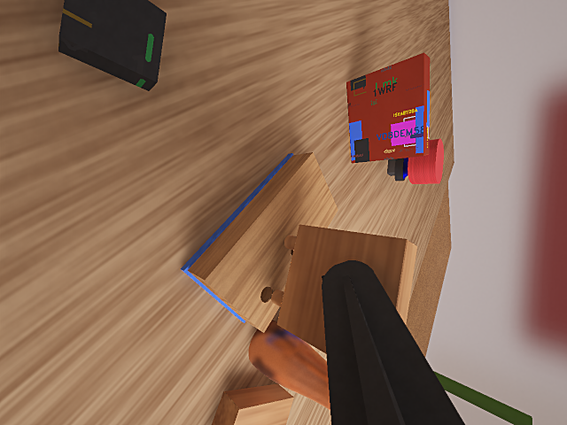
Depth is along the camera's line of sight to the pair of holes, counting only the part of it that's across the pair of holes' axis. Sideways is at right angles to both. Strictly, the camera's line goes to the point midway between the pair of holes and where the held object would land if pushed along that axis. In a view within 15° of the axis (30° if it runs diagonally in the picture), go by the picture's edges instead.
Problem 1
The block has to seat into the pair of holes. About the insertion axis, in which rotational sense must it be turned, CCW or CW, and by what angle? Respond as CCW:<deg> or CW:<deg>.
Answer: CW:31.4

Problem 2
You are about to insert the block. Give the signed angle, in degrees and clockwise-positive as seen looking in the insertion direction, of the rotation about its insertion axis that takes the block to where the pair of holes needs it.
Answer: +31.4°

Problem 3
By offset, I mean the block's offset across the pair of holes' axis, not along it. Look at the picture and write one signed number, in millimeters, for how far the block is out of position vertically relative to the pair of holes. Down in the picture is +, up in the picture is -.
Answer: -1.5 mm

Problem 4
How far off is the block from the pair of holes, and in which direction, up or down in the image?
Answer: 1.5 mm up

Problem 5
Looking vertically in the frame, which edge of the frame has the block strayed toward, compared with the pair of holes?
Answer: The top edge

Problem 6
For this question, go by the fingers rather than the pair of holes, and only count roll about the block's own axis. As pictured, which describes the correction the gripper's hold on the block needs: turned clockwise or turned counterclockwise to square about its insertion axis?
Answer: It needs to be turned clockwise.

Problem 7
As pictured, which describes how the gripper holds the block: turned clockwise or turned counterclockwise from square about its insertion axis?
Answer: It's held turned counterclockwise from square.

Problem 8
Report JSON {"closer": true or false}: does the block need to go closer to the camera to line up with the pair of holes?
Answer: {"closer": false}

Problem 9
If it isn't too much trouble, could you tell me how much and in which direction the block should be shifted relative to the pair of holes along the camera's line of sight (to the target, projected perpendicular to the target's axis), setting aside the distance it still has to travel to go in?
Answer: 2.6 mm away from the camera

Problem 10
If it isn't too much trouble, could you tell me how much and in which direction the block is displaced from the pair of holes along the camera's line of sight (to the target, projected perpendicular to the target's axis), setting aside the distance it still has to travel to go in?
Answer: 2.6 mm toward the camera
